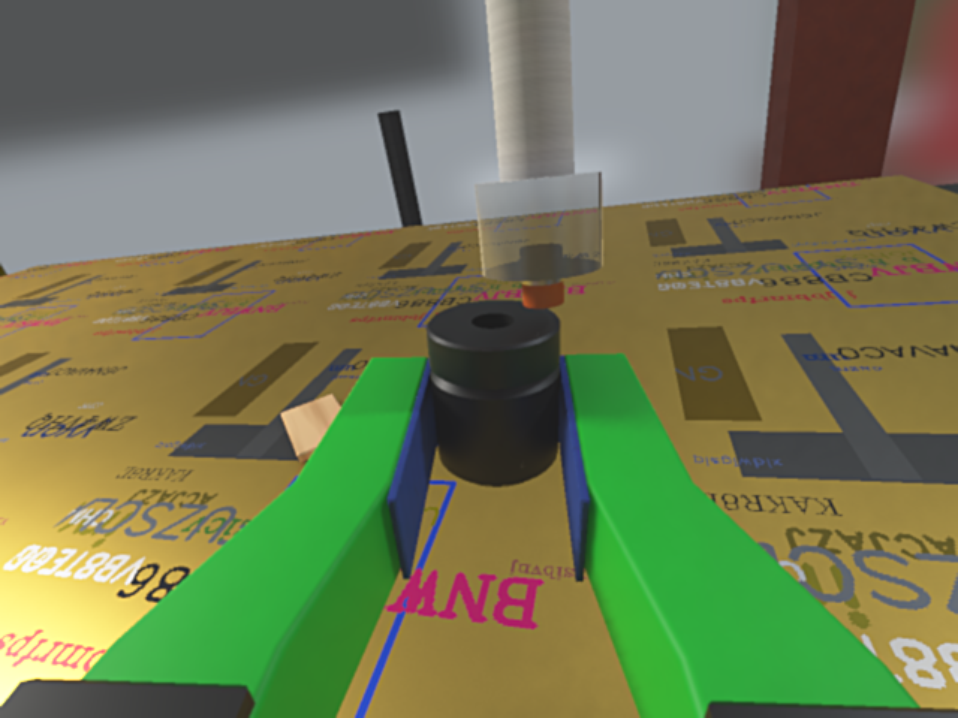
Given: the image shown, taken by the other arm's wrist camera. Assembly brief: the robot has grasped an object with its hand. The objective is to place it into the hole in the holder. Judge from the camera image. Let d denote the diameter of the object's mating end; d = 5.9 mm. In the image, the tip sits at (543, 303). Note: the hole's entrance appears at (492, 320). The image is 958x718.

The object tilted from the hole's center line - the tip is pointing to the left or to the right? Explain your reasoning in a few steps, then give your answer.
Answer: Tip at (543, 303)
30 mm back along its center line: (531, 67)
If it were straight, that would be at (545, 63)
The difference has a component of 13.3 px to the left
At about 8.32 px/mm, that's 13.3 / 8.32 = 1.6 mm
Its back end leans asin(1.6 / 30) = 3° that way, so its tip points to the right
Answer: Right
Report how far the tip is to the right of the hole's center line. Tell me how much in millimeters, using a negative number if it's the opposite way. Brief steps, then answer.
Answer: Tip at (543, 303), hole at (492, 320)
Gap along the axis ≈ 2.4 mm
Pushed straight in, it lands at (543, 319)
Its miss has a component of 50.8 px to the right
Scale that way ≈ 6.85 px/mm
Offset = 50.8 / 6.85 = 7.4 mm
Answer: 7.4
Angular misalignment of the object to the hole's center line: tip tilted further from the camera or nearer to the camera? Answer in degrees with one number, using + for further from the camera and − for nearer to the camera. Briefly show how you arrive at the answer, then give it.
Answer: Tip at (543, 303)
30 mm back along its center line: (531, 67)
If it were straight, that would be at (545, 63)
The difference has a component of 2.2 px further from the camera
At about 0.83 px/mm, that's 2.2 / 0.83 = 2.7 mm
Its back end leans asin(2.7 / 30) = 5° that way, so its tip points nearer to the camera
Answer: -5
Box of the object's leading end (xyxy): [523, 298, 564, 309]
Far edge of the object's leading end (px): (542, 298)
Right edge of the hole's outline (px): (514, 320)
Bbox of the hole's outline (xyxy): [471, 313, 514, 328]
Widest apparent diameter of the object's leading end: 41 px
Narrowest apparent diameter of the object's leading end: 10 px
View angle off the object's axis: 76°
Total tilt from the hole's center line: 6°
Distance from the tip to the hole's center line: 7.4 mm
